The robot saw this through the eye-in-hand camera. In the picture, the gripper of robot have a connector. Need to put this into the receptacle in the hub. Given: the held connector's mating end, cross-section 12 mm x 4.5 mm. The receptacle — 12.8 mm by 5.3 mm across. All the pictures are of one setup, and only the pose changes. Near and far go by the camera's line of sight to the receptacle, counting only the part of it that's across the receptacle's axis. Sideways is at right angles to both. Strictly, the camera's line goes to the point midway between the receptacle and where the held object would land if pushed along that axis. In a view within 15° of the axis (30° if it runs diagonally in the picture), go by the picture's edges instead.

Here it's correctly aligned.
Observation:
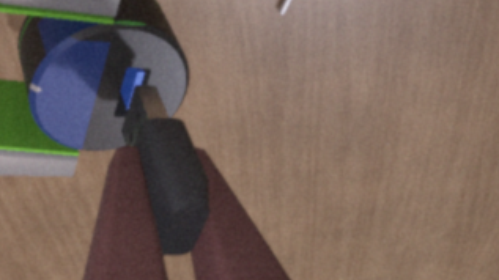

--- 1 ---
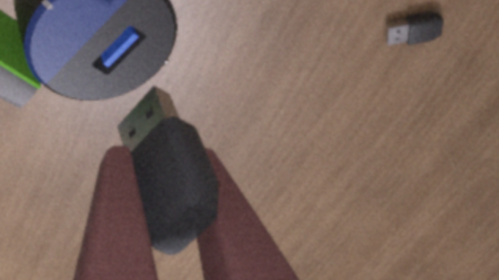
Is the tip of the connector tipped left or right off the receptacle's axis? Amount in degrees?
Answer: 1 deg right
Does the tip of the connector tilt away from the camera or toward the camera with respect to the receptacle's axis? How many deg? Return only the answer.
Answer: 2 deg away
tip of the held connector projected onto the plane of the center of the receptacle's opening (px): [122, 57]

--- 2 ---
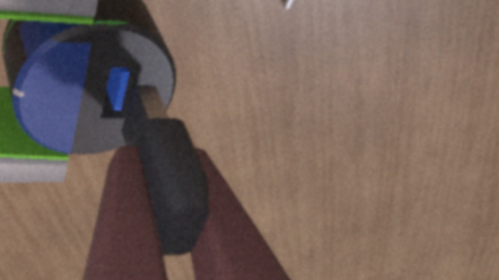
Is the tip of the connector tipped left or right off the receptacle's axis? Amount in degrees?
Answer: 1 deg right
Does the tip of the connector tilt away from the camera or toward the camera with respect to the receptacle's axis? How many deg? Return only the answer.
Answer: 1 deg toward
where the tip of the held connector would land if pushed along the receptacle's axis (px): [134, 99]

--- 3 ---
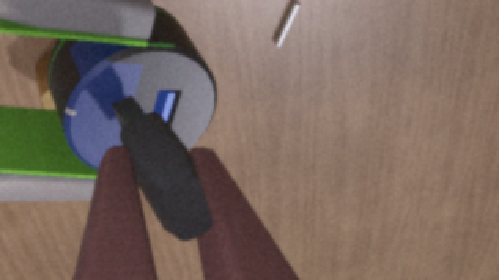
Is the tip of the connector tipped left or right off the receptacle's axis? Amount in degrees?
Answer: 5 deg left
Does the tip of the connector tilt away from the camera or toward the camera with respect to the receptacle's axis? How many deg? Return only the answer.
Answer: 9 deg away
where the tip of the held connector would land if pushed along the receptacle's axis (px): [125, 112]

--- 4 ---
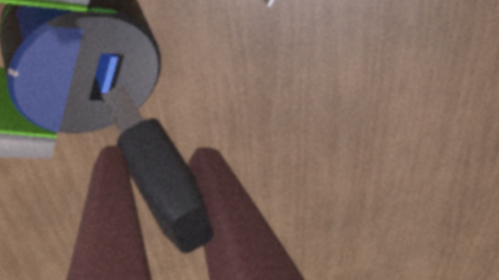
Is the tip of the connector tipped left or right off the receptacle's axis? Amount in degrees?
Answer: 9 deg left
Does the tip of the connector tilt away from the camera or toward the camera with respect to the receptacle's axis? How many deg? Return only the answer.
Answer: 5 deg toward
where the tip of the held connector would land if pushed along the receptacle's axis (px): [103, 65]

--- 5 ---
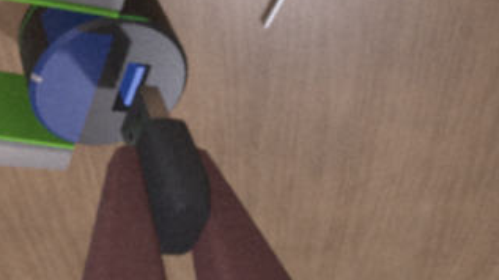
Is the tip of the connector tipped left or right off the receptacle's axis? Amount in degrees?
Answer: 0 deg
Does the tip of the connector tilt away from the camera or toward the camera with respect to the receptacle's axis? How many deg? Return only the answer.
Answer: 0 deg
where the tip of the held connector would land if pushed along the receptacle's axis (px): [130, 88]

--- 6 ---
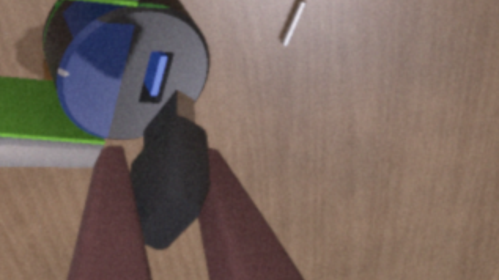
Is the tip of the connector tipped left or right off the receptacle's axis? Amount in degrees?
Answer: 15 deg right
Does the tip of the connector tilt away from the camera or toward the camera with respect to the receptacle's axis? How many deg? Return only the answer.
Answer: 9 deg away
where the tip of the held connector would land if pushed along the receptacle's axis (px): [154, 87]

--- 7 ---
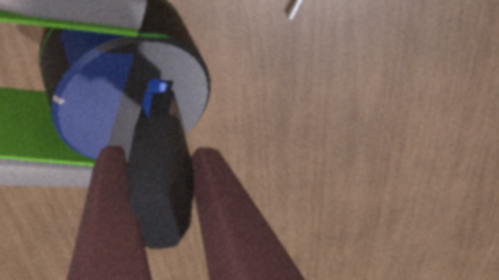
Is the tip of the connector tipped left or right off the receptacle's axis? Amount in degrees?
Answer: 16 deg right
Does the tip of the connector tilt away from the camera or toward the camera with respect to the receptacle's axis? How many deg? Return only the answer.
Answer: 15 deg away
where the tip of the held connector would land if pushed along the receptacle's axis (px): [165, 104]
